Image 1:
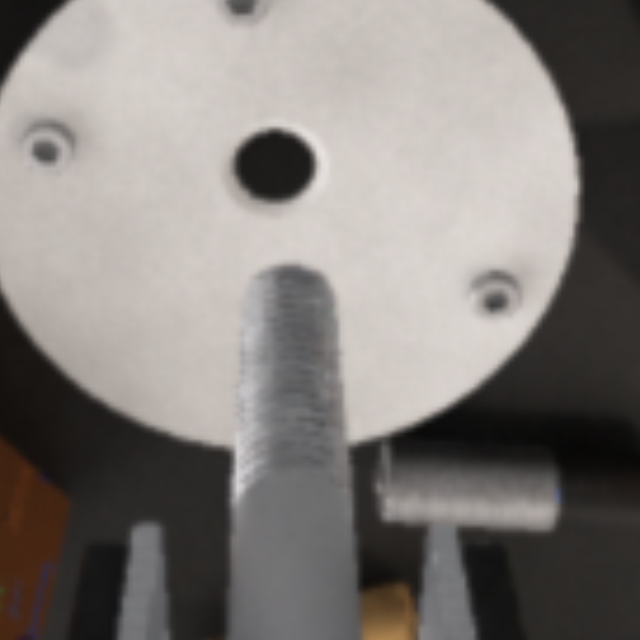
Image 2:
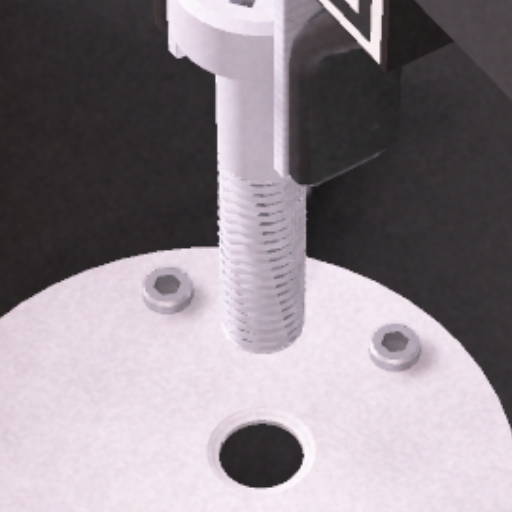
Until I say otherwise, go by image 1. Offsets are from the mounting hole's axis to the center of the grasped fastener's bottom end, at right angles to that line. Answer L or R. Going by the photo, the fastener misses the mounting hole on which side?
R
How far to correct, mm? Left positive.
1.6 mm
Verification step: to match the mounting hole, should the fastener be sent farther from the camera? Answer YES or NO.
NO
